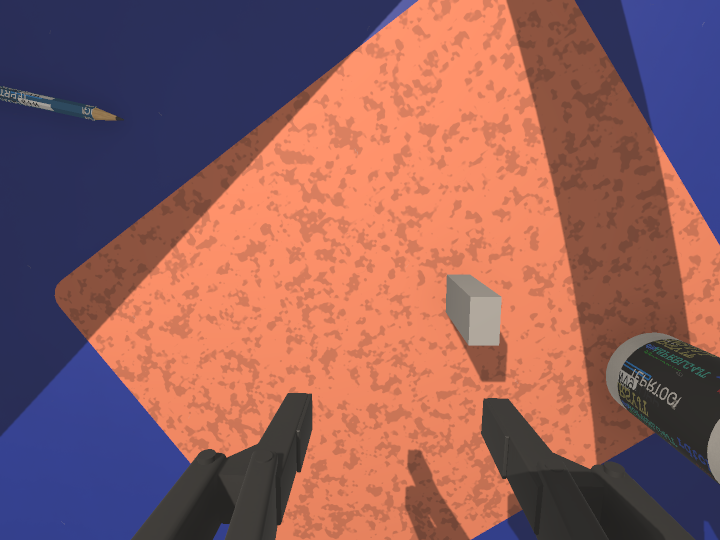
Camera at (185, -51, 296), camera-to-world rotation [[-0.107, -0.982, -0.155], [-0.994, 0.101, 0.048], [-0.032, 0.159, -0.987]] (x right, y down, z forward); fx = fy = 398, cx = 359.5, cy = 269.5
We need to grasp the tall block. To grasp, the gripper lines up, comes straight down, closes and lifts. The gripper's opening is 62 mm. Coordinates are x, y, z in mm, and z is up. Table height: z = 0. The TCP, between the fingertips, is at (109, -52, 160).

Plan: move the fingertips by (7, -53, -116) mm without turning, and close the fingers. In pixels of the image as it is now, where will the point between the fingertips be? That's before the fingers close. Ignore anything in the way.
(466, 304)

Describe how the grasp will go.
It's held firmly, and lifts cleanly.
